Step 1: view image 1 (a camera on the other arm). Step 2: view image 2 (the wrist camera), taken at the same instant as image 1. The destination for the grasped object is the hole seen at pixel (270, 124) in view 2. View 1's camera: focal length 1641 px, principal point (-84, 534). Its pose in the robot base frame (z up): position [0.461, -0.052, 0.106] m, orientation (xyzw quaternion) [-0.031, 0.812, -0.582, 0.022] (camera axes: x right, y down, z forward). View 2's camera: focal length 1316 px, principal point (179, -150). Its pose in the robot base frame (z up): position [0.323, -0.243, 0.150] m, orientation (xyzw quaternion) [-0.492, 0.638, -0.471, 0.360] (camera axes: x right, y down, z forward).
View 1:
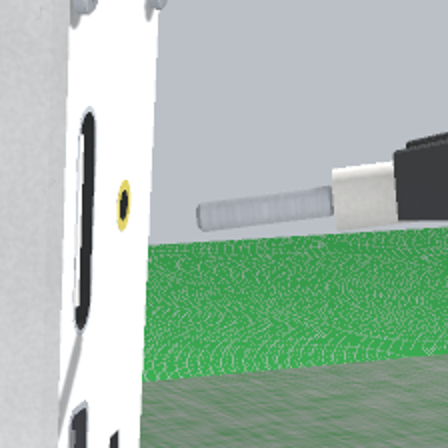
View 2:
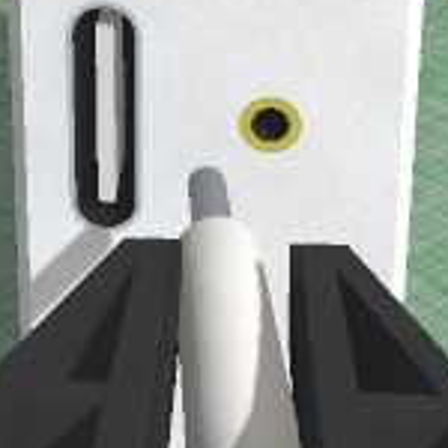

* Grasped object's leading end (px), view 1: (198, 217)
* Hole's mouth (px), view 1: (123, 205)
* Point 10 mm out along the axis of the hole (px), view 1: (193, 208)
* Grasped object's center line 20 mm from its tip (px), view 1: (351, 198)
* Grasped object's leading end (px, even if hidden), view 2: (206, 182)
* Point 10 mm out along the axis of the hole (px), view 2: (271, 171)
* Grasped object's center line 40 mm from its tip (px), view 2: (235, 388)
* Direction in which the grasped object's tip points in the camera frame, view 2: [-0.03, -0.14, 0.99]
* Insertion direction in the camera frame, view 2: [0.05, -0.30, 0.95]
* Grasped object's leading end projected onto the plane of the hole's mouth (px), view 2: (209, 124)
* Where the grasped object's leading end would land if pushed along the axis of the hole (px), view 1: (110, 213)
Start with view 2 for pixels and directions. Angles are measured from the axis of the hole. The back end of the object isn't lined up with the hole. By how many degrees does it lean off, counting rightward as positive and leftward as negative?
+5°
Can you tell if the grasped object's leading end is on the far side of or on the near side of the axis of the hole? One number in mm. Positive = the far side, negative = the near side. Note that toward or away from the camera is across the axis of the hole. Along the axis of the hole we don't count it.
0
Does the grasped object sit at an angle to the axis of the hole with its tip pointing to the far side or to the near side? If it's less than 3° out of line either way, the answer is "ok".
Far side
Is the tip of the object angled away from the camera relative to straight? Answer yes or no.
yes
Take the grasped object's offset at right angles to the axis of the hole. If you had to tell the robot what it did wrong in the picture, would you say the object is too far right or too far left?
I'd say it's too far left.
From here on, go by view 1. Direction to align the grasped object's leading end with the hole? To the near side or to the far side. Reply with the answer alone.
Far side
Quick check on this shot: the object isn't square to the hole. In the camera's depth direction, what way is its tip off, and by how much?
Toward the camera, 4°
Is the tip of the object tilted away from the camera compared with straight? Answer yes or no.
no
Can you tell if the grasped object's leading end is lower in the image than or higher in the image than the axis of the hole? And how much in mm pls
Lower, 1 mm
